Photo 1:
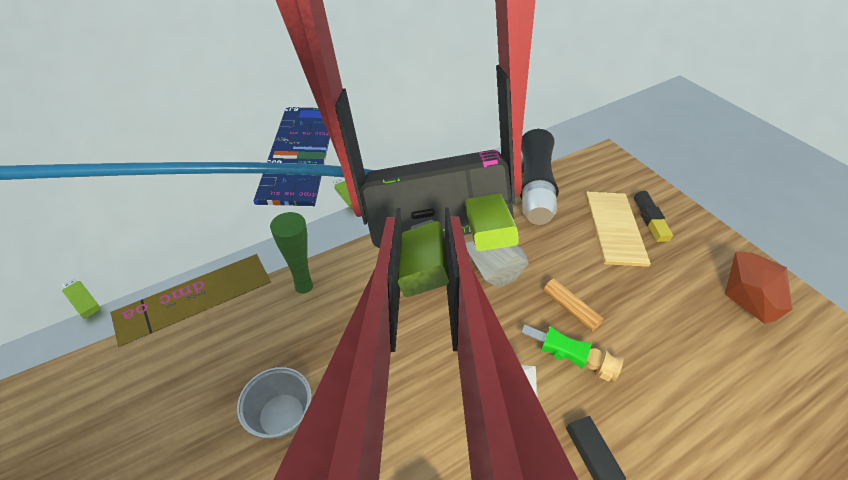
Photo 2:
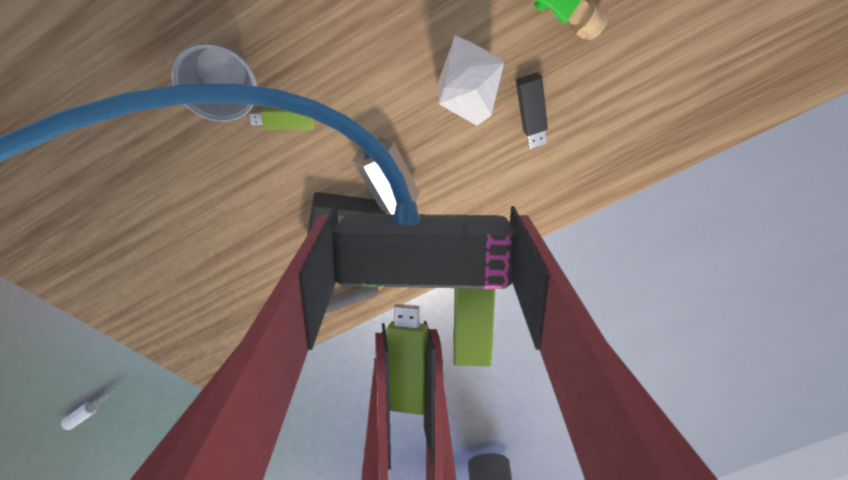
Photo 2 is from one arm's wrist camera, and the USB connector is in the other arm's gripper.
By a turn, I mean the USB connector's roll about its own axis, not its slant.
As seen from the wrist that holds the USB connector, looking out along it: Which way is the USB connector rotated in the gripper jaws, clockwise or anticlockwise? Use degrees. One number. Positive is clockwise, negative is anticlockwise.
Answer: -20

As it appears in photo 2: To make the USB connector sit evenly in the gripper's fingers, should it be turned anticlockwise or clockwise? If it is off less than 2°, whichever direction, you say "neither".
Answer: Anticlockwise
